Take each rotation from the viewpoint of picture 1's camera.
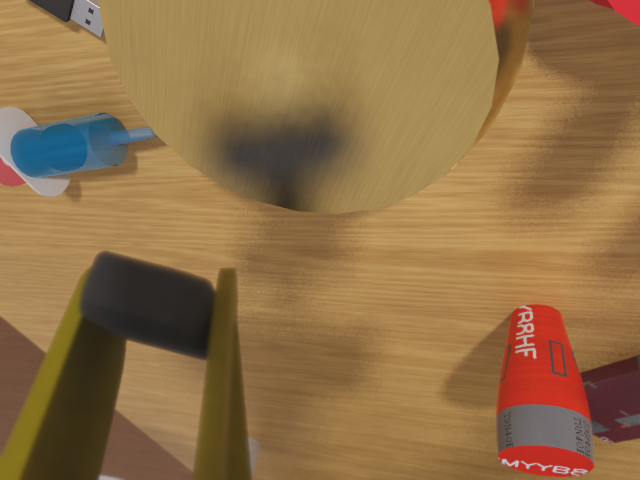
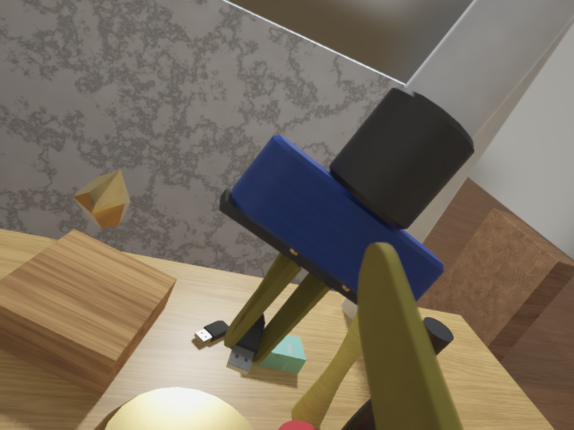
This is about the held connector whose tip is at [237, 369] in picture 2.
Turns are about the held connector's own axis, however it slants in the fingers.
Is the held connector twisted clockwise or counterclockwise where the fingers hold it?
clockwise
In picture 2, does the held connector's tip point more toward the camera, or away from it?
toward
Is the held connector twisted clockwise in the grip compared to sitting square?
yes
